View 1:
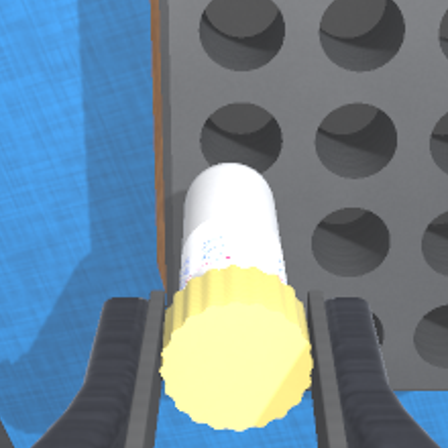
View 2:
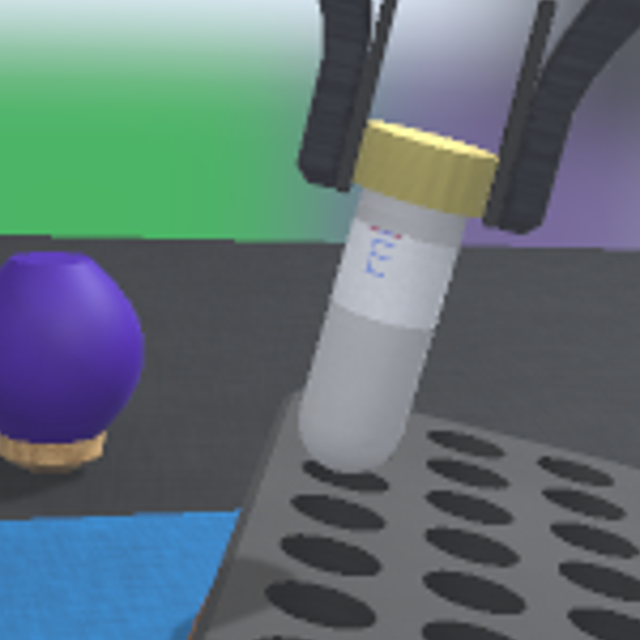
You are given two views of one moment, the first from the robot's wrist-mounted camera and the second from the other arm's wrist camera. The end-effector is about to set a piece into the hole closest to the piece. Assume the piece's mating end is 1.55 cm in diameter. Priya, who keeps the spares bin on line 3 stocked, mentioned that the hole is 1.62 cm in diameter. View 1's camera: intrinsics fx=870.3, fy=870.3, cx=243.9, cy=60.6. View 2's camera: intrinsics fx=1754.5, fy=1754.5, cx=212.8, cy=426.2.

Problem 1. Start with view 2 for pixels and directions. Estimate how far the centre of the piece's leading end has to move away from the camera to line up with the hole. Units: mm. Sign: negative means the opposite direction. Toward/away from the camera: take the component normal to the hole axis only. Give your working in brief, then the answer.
View 2: tip at (336, 468), hole at (330, 554)
View 1: tip at (228, 187), hole at (241, 141)
Let g be the gap along the axis, d the offset away from view 2's camera, and s the offset to the right in view 2
s ≈ -2.3 mm
In view 2 it looks 12.6 mm out along the axis: 0.95 g + 0.32 d = 12.6
In view 1 it looks 8.4 mm out along the axis: 0.4 g - 0.91 d + 0.03 s = 8.4
Solving: g = 14.3 mm, d = -3.0 mm
Answer: +3.0

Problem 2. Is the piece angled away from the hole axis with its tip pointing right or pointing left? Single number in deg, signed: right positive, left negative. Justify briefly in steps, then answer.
Tip at (336, 468)
50 mm back along its center line: (433, 141)
If it were straight, that would be at (422, 138)
The difference has a component of 11.6 px right
At about 7.11 px/mm, that's 11.6 / 7.11 = 1.6 mm
Its rear end leans asin(1.6 / 50) = 2° that way, so its tip points left
Answer: -2

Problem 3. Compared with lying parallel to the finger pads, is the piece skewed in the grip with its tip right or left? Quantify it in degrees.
Left, 2°
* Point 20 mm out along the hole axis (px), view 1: (241, 187)
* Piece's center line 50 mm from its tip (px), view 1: (237, 367)
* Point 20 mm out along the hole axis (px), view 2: (362, 431)
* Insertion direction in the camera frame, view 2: [-0.22, 0.94, 0.26]
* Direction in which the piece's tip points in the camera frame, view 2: [-0.25, 0.93, 0.26]
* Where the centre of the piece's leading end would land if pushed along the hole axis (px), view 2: (314, 557)
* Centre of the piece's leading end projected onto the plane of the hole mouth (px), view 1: (229, 154)
